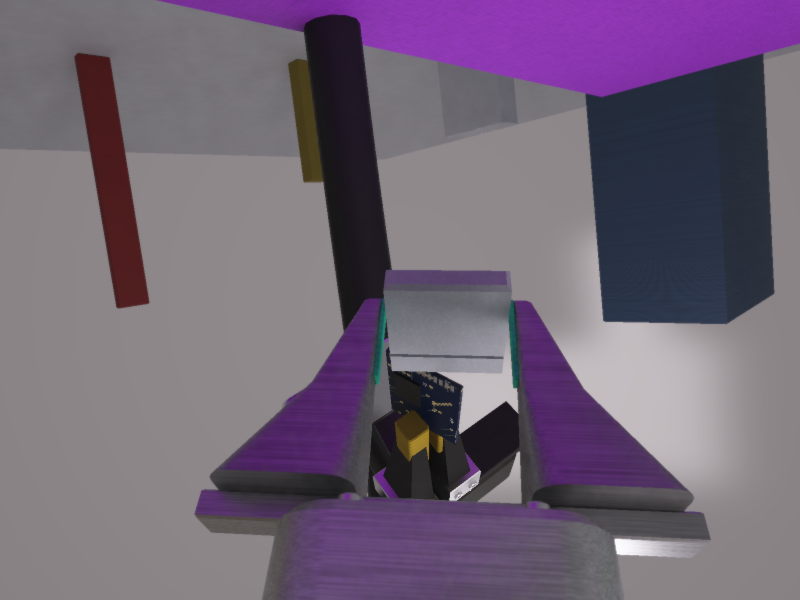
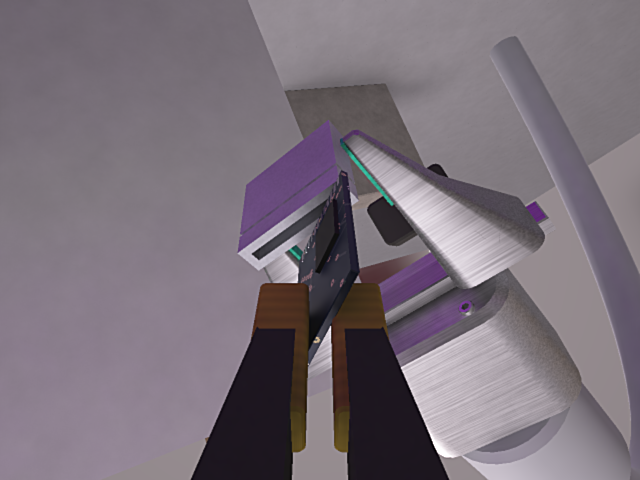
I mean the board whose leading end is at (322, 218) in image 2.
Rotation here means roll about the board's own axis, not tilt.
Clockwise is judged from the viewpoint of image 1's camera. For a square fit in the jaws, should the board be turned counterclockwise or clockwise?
clockwise

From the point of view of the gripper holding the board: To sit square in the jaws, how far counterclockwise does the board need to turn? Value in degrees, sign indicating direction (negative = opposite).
22
